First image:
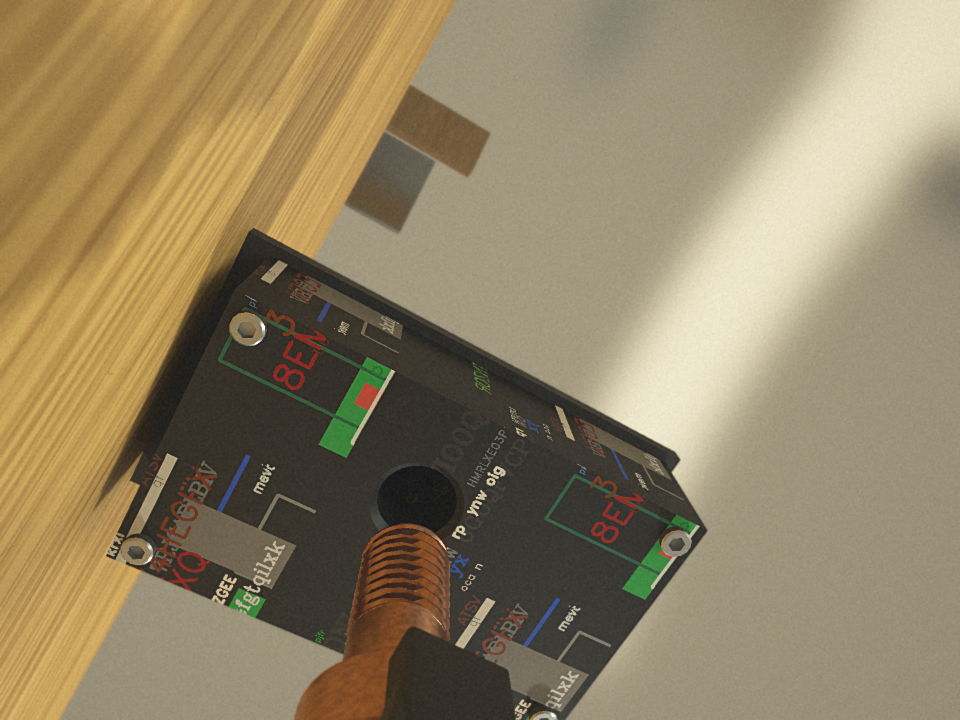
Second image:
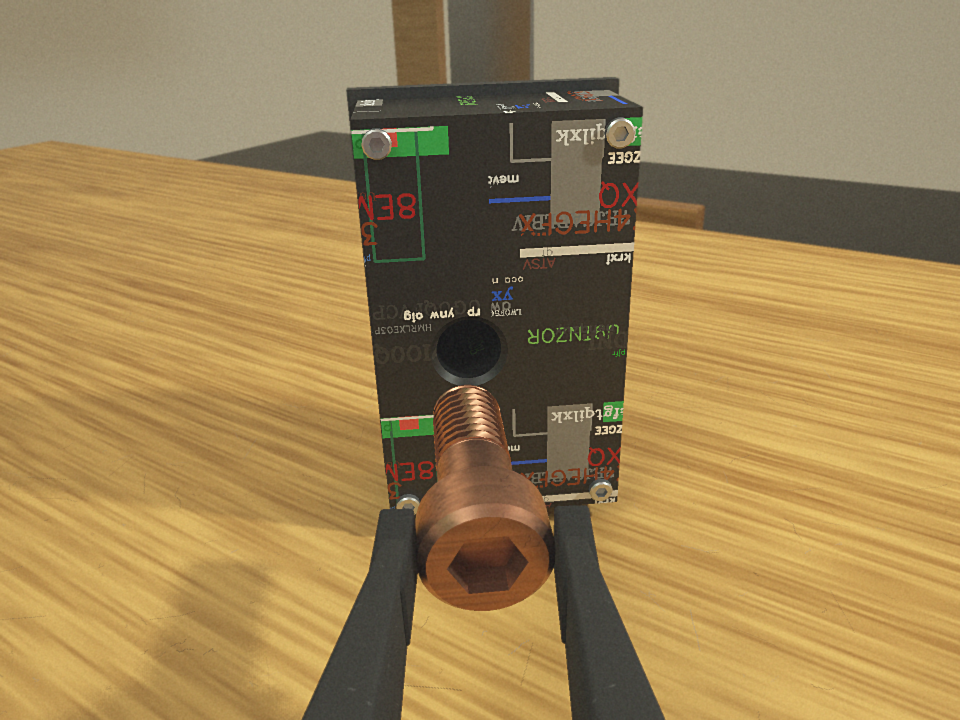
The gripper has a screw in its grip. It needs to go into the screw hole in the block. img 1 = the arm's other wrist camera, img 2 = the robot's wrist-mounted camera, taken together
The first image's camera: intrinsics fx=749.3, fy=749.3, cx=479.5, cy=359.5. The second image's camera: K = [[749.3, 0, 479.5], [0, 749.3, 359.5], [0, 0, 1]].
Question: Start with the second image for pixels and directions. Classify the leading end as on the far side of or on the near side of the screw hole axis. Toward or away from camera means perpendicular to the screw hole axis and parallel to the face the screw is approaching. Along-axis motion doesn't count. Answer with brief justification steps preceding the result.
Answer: The second image: leading end at (465, 412), screw hole at (469, 352)
The first image: leading end at (406, 559), screw hole at (416, 505)
Let g be the gap along the axis, d the offset away from the second image's camera, and s the offset to the right in the second image
s ≈ -3.3 mm
In the second image it looks 13.7 mm out along the axis: 0.44 g + 0.9 d + 0.02 s = 13.7
In the first image it looks 9.7 mm out along the axis: 0.5 g - 0.28 d + 0.82 s = 9.7
Solving: g = 26.2 mm, d = 2.5 mm
=> far side

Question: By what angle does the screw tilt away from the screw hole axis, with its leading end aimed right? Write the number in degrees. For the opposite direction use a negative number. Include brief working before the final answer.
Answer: Leading end at (465, 412)
50 mm back along its center line: (487, 560)
If it were straight, that would be at (487, 556)
The difference has a component of 1.1 px left
At about 5.7 px/mm, that's 1.1 / 5.7 = 0.2 mm
Its rear end leans asin(0.2 / 50) = 0° that way
=> 0

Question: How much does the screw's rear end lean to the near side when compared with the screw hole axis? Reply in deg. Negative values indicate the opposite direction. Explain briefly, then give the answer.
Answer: If it were straight, the screw would be seen about 31° from end-on
It's seen about 32° from end-on
Its rear end leans 32 - 31 = 1° to the far side, so its leading end points to the near side
=> -1
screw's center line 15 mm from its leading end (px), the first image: (400, 612)
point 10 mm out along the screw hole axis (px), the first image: (415, 530)
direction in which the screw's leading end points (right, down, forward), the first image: [-0.04, -0.32, 0.95]
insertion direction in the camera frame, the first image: [-0.05, -0.33, 0.94]
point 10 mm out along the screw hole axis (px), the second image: (472, 369)
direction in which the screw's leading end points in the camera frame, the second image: [-0.09, -0.46, 0.88]
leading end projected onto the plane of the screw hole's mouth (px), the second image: (458, 362)
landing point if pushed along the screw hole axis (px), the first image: (411, 488)

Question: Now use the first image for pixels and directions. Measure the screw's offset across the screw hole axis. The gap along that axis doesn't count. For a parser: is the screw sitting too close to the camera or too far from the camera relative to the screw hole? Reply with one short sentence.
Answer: It is too close to the camera.

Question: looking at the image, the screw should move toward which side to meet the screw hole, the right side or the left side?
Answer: the right side

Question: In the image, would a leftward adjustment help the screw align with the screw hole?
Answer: No
